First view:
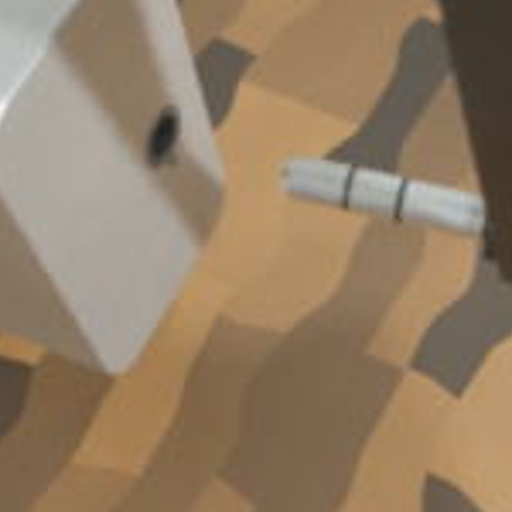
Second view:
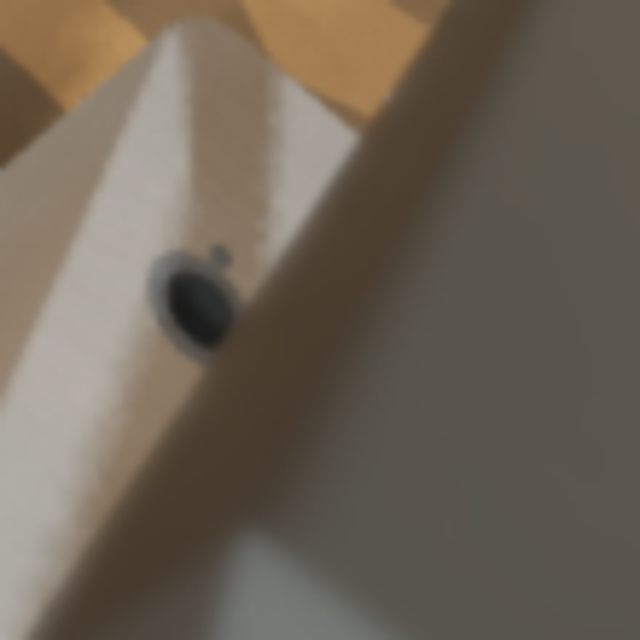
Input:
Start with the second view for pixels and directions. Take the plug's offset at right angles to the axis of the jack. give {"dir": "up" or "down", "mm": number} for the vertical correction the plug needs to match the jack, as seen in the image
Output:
{"dir": "up", "mm": 2.0}
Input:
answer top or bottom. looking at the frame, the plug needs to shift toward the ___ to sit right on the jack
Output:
top
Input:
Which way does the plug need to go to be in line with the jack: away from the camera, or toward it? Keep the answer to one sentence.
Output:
It needs to go away from the camera.
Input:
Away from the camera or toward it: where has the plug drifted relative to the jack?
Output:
Toward it
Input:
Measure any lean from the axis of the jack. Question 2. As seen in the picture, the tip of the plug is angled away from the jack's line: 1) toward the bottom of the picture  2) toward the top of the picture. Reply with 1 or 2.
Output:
1
